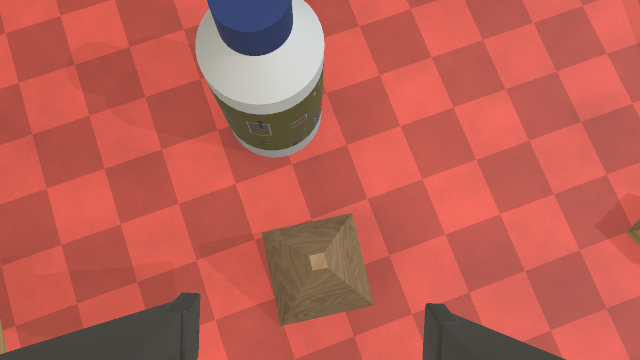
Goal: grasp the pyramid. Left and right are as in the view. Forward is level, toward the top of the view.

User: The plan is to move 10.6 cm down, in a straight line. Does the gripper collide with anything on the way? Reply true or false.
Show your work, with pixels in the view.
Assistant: Path of the gripper's tip: (311, 330) to (312, 311)
Height above the table: 13.2 cm to 2.6 cm
Nothing is in the way.
Answer: false
